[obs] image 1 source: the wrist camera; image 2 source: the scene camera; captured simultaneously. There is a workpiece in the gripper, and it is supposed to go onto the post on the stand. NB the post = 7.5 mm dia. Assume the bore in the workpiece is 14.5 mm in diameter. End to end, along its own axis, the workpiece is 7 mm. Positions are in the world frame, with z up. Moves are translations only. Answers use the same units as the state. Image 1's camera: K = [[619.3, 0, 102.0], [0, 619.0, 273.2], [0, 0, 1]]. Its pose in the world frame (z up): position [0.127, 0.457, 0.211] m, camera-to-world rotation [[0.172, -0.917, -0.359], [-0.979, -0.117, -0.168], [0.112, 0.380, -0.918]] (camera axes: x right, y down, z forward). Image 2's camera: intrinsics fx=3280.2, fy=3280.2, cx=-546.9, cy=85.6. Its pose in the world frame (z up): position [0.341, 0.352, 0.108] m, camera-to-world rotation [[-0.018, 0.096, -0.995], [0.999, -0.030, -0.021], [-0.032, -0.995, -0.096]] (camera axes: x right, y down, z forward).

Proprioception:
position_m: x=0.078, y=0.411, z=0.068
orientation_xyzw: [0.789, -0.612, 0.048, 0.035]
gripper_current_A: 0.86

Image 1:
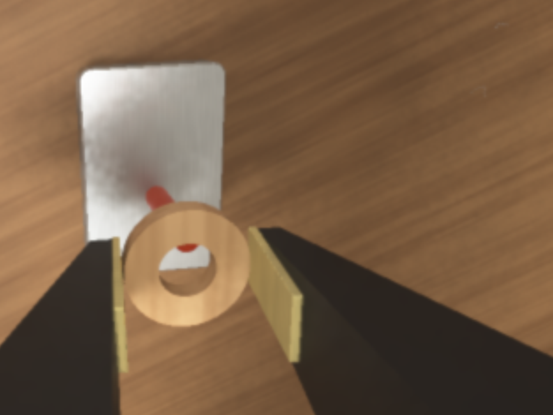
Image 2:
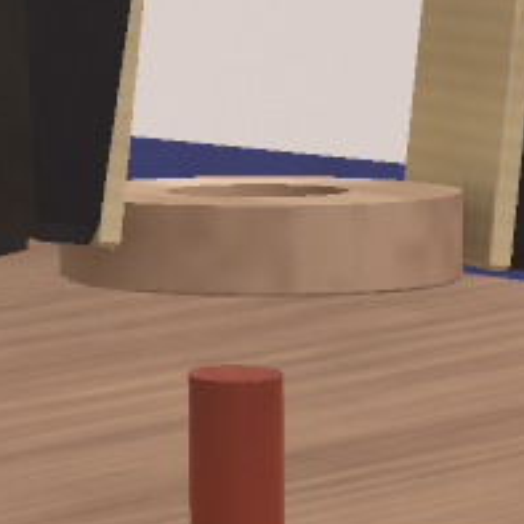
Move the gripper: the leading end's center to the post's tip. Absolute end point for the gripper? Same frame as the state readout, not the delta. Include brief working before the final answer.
Now at x=0.078, y=0.411, z=0.068
Move by x=0.003, y=-0.003, z=-0.007
x: 0.078 + 0.003 = 0.081
y: 0.411 - 0.003 = 0.408
z: 0.068 - 0.007 = 0.061
Answer: x=0.081, y=0.408, z=0.061
